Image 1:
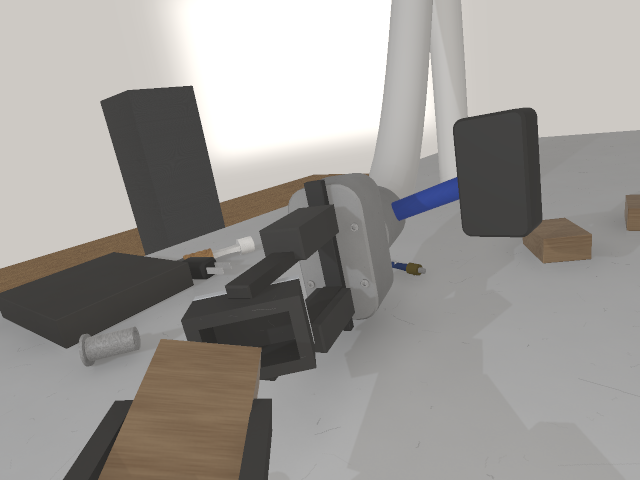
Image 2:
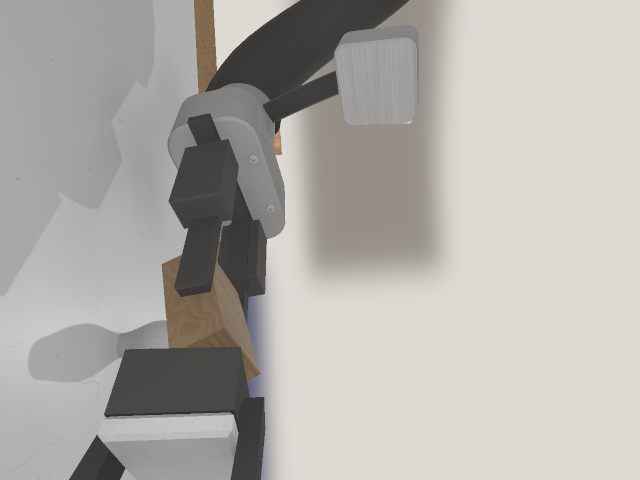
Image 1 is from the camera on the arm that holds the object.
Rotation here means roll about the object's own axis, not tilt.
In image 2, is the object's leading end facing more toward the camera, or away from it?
toward
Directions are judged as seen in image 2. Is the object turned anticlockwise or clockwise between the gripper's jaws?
anticlockwise
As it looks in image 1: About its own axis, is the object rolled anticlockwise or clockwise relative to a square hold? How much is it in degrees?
5 deg clockwise
